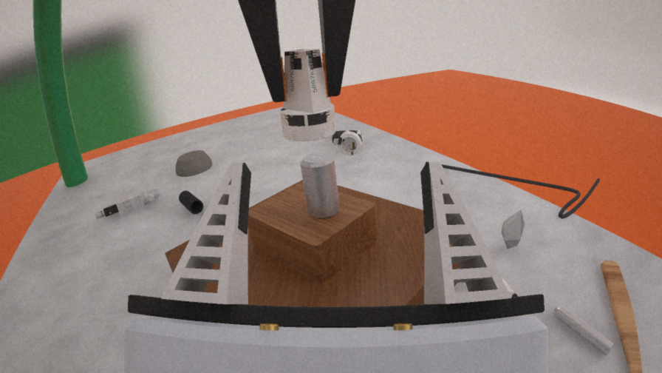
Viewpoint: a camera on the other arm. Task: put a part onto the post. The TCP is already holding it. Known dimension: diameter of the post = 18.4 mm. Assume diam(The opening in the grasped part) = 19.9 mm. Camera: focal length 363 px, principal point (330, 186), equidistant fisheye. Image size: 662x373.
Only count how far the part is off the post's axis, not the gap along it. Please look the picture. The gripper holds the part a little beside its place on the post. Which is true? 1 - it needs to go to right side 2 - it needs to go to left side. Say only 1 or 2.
1
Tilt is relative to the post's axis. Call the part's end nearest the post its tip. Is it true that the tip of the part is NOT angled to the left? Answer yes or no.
no
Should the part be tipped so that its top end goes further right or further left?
left
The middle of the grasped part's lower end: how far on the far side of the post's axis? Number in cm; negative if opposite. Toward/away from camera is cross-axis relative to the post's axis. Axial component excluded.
0.56
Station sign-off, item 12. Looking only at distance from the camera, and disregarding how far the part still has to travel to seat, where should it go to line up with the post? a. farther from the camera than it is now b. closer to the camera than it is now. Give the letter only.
b
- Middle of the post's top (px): (316, 157)
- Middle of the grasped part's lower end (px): (309, 132)
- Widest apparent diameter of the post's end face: 27 px
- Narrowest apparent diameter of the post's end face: 9 px
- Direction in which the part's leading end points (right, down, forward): [0.07, 0.90, 0.44]
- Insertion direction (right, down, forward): [0.11, 0.90, 0.43]
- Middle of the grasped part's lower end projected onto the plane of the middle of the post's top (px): (312, 154)
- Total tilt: 2.3°
